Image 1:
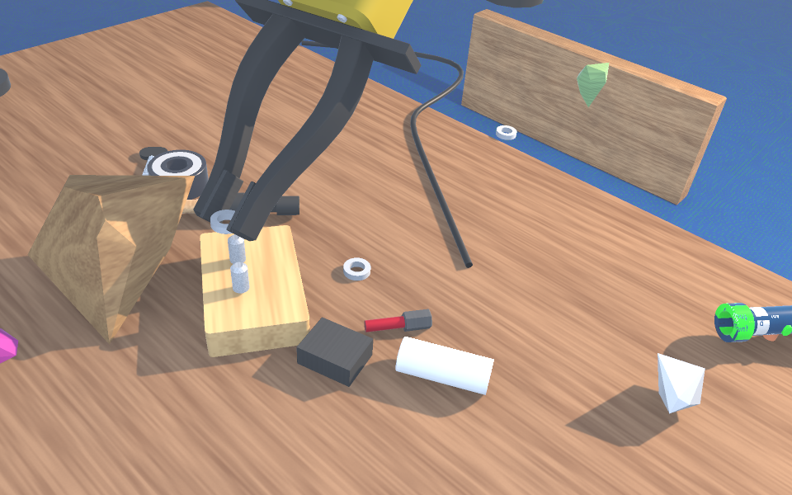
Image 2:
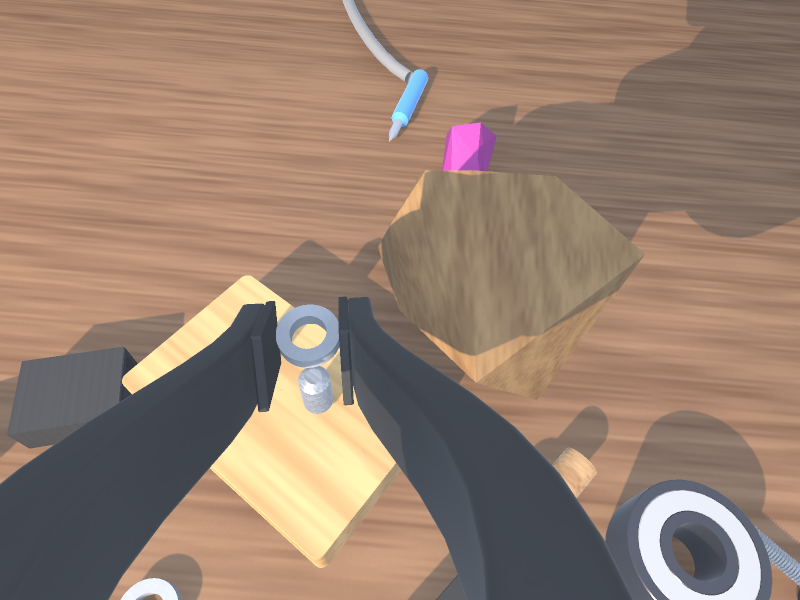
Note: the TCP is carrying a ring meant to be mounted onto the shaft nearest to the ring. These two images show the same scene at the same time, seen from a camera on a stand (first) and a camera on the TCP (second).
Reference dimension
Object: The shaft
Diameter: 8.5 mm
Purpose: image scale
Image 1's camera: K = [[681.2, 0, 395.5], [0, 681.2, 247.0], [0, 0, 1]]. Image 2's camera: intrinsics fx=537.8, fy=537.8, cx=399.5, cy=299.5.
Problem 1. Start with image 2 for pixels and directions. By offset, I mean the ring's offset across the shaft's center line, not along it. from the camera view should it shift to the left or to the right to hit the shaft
to the left
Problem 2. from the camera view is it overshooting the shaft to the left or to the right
to the right
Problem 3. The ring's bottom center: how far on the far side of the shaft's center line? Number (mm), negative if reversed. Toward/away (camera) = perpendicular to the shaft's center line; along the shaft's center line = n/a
+4.9
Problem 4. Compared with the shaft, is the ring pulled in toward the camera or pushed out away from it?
Pushed out
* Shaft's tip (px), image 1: [235, 236]
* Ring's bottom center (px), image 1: [226, 225]
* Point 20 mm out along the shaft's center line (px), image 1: [232, 206]
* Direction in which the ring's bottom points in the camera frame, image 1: [-0.11, 0.78, 0.62]
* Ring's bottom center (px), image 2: [309, 339]
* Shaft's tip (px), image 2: [313, 376]
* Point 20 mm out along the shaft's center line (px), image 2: [305, 339]
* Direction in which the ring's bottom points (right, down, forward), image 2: [-0.02, 0.51, 0.86]
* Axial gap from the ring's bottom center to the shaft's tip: 10.9 mm
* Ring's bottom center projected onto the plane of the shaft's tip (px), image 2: [313, 359]
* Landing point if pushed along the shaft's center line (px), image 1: [228, 241]
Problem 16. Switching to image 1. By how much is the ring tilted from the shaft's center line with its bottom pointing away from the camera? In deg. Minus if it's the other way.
-1
